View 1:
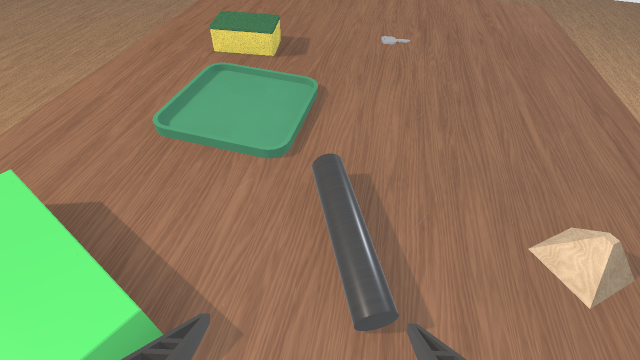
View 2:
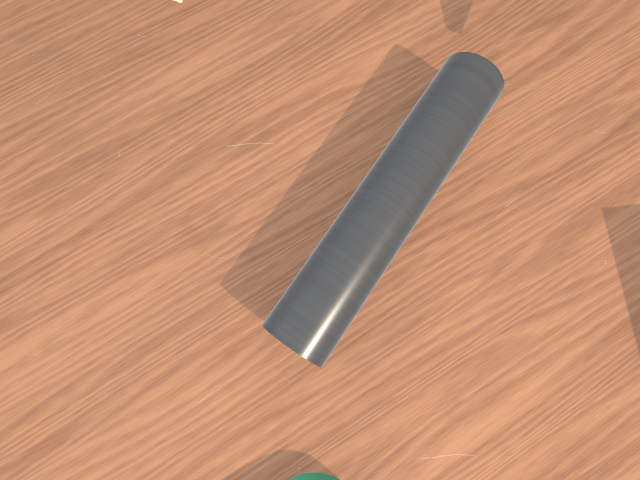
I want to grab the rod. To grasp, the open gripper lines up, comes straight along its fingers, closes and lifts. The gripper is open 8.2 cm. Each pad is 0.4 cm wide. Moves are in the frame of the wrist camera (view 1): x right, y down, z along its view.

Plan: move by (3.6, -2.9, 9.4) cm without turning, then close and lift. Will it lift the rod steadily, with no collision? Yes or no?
No

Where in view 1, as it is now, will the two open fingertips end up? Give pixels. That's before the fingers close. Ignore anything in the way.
(306, 220) and (422, 226)
